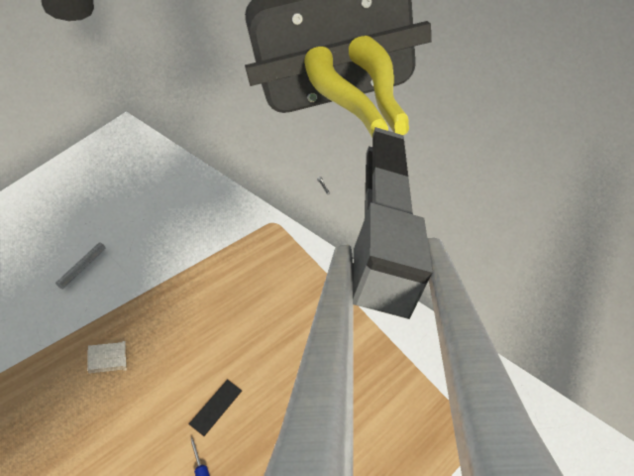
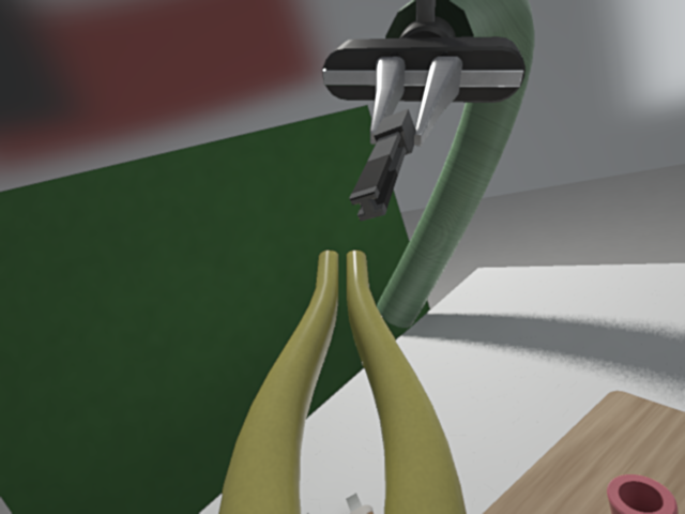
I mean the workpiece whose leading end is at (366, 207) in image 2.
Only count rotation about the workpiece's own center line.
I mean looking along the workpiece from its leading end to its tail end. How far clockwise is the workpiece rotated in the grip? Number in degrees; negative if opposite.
-23
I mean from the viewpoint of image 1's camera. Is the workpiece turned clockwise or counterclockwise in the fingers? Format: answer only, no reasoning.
clockwise
